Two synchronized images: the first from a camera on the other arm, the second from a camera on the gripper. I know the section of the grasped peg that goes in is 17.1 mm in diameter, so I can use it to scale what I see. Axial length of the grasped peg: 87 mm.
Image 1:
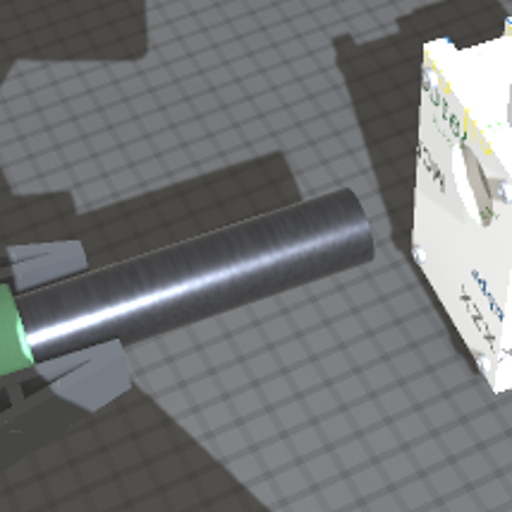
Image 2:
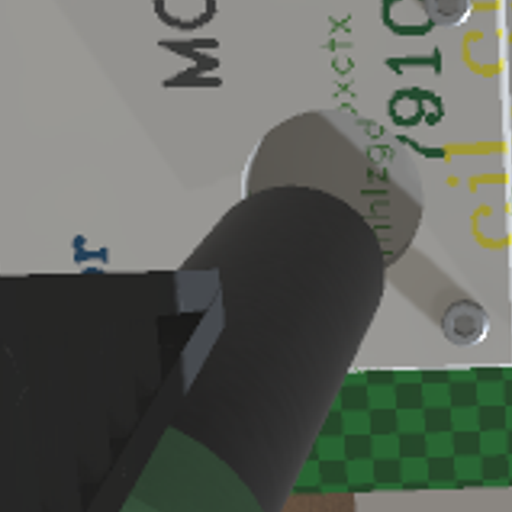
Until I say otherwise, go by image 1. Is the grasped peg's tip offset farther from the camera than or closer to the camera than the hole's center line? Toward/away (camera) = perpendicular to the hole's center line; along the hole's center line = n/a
closer
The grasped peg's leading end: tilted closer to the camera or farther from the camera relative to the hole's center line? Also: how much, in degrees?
0°
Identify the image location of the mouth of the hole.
(472, 184)
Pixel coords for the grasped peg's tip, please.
(357, 224)
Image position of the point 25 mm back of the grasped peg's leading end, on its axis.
(249, 261)
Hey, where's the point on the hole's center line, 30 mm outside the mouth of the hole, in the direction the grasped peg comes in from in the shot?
(347, 227)
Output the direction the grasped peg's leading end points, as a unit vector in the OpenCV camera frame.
[0.93, -0.30, 0.23]
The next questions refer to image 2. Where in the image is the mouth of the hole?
(332, 197)
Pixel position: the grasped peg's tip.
(295, 272)
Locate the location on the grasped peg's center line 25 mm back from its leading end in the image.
(245, 349)
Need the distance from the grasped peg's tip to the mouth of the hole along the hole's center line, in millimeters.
27.8
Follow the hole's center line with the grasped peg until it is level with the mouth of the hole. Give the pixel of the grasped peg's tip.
(338, 204)
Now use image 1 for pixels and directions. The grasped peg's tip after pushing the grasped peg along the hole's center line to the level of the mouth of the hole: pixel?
(474, 185)
